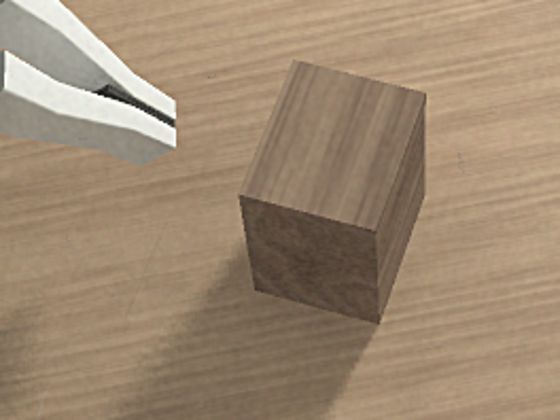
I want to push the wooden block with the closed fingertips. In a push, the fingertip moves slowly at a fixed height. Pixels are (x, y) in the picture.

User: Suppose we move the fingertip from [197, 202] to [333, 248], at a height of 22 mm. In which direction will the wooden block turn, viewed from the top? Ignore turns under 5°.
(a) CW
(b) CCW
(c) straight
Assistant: b

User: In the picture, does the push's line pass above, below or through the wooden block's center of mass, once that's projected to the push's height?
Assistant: Below it

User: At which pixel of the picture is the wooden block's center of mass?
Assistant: [337, 194]
